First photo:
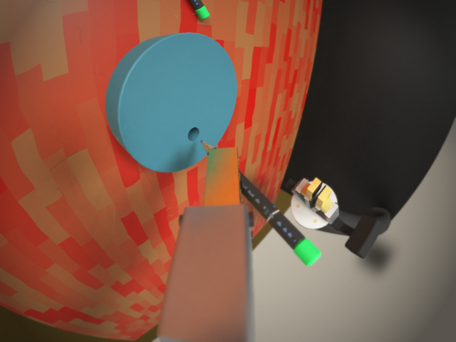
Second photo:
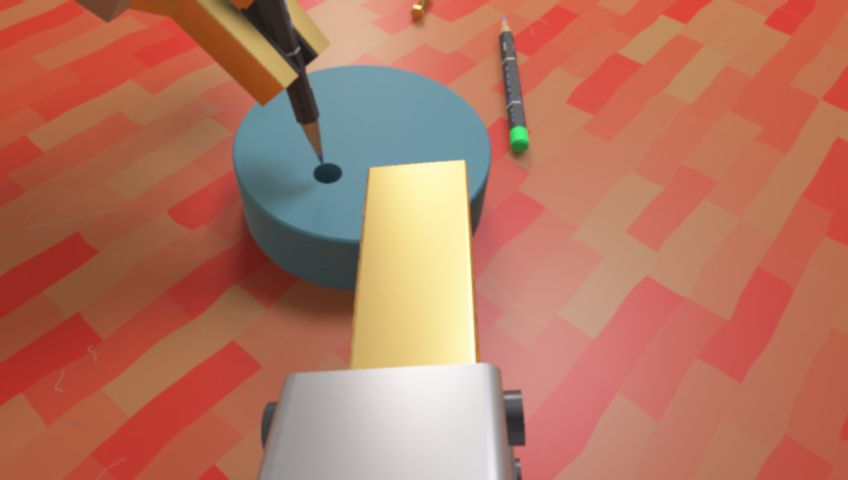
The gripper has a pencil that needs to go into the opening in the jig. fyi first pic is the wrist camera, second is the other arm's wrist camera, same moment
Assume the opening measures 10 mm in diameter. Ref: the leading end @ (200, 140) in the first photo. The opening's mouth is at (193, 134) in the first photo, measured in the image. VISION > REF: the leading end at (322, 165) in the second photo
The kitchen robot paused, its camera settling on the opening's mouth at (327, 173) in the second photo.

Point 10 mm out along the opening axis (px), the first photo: (203, 139)
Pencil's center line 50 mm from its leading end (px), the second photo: (276, 17)
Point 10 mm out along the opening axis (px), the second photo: (325, 151)
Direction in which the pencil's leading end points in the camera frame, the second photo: [0.16, 0.76, 0.63]
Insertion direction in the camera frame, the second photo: [-0.05, 0.63, 0.77]
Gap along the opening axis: 6 mm
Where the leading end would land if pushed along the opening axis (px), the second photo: (324, 178)
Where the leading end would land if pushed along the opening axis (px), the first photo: (194, 137)

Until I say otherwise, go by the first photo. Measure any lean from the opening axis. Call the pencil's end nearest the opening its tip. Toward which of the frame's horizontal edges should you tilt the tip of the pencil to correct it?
Toward the bottom edge

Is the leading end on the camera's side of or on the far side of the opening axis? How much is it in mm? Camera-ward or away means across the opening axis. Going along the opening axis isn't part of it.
Far side, 2 mm

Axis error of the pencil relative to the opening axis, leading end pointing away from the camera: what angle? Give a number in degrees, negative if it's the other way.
13.4

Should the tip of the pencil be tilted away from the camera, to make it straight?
No

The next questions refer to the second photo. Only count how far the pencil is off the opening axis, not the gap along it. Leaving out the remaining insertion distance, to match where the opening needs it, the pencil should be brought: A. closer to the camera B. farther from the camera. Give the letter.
B

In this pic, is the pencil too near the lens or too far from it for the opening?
Too near
